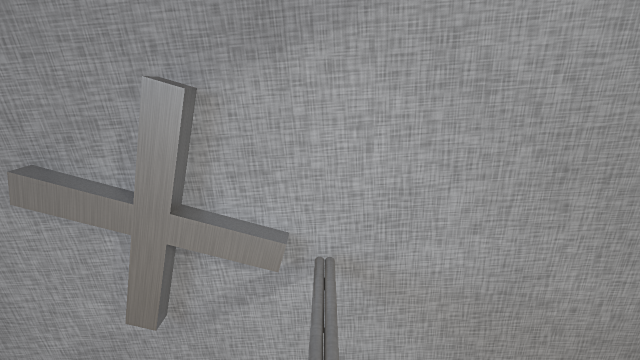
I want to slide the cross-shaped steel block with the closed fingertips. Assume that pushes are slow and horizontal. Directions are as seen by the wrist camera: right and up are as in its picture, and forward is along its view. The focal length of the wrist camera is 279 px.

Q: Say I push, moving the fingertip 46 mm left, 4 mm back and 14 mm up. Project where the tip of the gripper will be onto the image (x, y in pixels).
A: (246, 242)

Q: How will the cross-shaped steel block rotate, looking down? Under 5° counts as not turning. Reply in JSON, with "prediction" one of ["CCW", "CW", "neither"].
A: {"prediction": "neither"}

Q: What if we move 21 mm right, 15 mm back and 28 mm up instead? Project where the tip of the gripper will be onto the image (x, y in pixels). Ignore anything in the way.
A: (363, 221)

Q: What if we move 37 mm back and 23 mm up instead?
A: (326, 238)

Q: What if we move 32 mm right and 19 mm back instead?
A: (386, 274)
